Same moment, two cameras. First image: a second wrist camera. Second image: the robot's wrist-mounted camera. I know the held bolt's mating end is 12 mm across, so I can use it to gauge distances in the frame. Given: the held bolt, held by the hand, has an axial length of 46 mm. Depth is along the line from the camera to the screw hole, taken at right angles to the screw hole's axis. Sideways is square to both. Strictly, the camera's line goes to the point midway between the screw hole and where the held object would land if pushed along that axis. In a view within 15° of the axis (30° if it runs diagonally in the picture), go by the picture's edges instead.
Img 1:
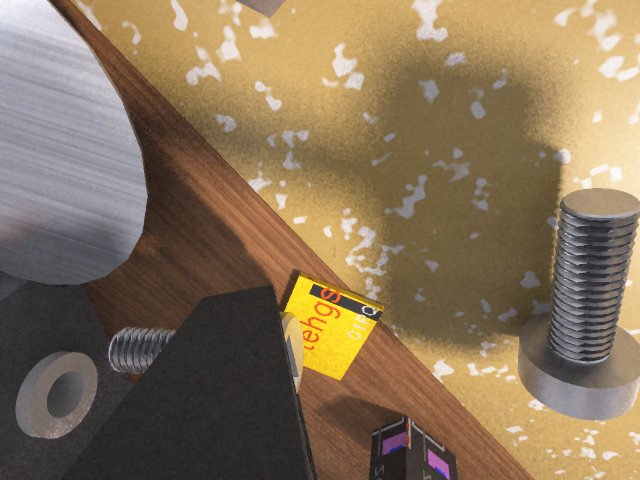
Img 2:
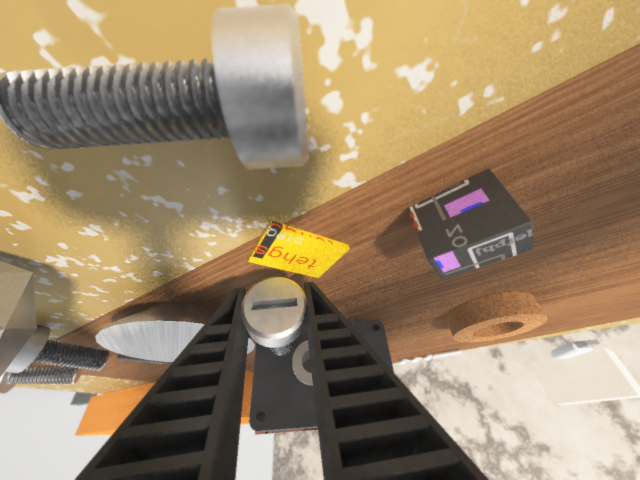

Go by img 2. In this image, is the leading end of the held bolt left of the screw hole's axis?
yes

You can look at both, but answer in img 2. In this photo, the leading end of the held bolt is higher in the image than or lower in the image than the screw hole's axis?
higher

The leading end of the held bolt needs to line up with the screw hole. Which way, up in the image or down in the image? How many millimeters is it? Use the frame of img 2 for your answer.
down, 2.6 mm
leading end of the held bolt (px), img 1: x=124, y=348
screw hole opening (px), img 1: x=66, y=394
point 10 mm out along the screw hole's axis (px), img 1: x=96, y=397
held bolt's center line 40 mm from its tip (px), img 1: x=270, y=359
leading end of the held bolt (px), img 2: x=281, y=343
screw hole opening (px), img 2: x=312, y=360
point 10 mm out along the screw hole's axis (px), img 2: x=313, y=356
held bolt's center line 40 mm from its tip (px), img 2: x=275, y=310
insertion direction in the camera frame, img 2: [-0.07, 0.62, 0.78]
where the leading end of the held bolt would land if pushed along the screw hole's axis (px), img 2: x=283, y=355
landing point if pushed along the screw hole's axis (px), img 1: x=50, y=342

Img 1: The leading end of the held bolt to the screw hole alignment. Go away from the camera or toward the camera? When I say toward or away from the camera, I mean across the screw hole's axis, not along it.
away

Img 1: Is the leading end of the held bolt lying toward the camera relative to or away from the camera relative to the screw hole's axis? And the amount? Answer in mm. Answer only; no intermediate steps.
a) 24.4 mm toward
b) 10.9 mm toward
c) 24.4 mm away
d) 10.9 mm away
b

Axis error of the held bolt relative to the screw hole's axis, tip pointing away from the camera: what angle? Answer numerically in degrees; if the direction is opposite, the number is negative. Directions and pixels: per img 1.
0
